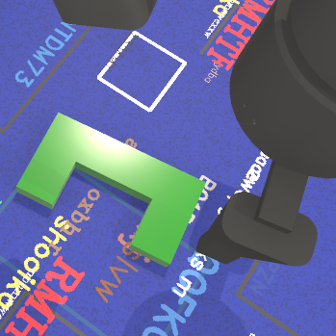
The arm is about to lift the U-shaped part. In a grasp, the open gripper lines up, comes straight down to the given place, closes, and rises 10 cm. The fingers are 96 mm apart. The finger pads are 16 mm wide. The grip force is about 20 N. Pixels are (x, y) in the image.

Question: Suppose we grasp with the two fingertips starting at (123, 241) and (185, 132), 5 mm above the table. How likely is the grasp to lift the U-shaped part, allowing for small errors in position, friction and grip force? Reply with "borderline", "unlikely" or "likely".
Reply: borderline
